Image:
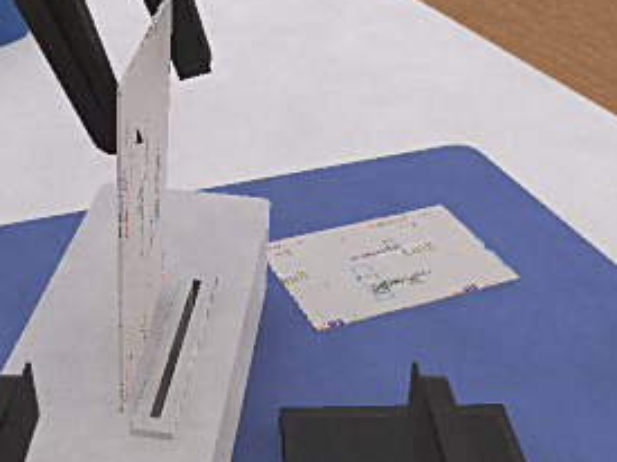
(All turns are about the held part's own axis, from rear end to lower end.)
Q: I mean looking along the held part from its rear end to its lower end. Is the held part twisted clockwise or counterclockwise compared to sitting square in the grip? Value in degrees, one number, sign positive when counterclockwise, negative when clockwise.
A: +13.7
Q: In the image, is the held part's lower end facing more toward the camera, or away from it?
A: Away
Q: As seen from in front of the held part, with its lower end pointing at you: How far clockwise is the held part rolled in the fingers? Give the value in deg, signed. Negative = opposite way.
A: +13.7
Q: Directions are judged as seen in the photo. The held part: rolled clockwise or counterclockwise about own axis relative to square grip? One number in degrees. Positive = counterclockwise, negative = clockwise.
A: +13.7
